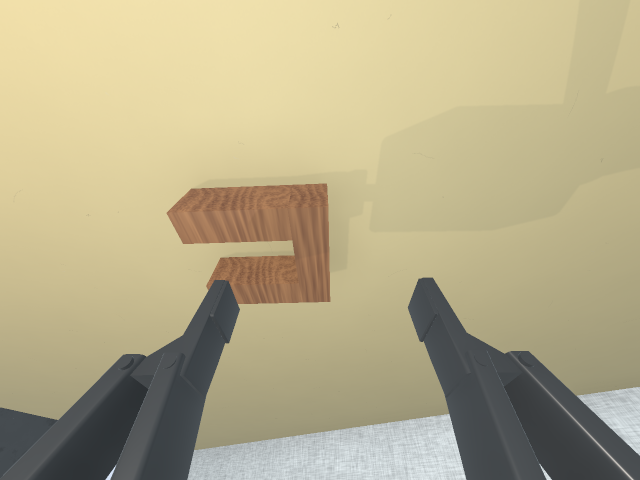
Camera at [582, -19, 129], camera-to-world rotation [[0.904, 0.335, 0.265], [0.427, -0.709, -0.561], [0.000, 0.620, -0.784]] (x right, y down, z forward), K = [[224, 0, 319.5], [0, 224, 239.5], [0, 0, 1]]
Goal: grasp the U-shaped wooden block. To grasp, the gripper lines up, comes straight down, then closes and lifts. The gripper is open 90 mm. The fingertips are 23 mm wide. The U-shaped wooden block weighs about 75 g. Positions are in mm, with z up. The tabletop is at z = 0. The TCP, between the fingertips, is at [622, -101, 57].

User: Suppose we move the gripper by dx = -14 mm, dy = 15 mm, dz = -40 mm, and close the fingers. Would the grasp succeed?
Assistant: No.

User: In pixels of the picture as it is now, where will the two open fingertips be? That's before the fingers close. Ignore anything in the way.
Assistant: [237, 219] and [389, 217]

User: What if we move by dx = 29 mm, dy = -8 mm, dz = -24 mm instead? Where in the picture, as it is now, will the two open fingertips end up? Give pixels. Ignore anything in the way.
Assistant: [287, 284] and [426, 282]
